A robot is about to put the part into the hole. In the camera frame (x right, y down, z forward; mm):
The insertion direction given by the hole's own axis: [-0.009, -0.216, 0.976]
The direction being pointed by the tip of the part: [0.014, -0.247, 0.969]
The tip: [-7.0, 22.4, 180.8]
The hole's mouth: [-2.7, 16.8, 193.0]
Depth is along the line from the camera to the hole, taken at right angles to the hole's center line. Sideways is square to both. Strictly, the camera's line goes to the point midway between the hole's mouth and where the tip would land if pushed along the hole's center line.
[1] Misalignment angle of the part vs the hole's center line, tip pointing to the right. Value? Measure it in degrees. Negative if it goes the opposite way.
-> 1
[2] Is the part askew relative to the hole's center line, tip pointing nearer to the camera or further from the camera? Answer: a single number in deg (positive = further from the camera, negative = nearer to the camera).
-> -2
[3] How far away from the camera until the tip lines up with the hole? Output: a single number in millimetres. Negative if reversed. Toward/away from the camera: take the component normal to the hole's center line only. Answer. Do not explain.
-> -3.1
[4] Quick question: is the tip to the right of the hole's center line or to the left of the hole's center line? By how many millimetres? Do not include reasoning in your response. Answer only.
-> 4.3 mm left
